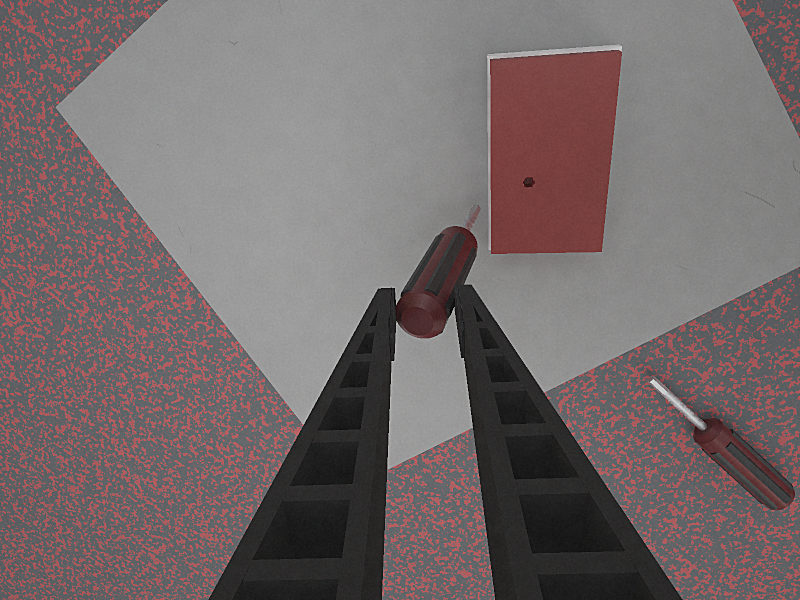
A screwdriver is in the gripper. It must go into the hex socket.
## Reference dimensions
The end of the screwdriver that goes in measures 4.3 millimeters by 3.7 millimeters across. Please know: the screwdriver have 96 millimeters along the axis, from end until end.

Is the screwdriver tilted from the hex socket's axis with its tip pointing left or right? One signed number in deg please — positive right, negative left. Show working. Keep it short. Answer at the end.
Tip at [476, 208]
50 mm back along its center line: [451, 256]
If it were straight, that would be at [473, 257]
The difference has a component of 21.7 px left
At about 2.77 px/mm, that's 21.7 / 2.77 = 7.8 mm
Its back end leans asin(7.8 / 50) = 9° that way, so its tip points right
=> 9
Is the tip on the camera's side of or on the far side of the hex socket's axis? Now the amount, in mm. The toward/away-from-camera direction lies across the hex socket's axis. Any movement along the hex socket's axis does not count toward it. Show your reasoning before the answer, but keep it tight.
Tip at [476, 208], hex socket at [528, 182]
Gap along the axis ≈ 9.6 mm
Pushed straight in, it lands at [476, 201]
Its miss has a component of 13.7 px away from the camera
Scale that way ≈ 2.15 px/mm
Offset = 13.7 / 2.15 = 6.4 mm
=> Far side, 6.4 mm
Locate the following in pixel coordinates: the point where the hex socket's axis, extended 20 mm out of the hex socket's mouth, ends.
[531, 198]
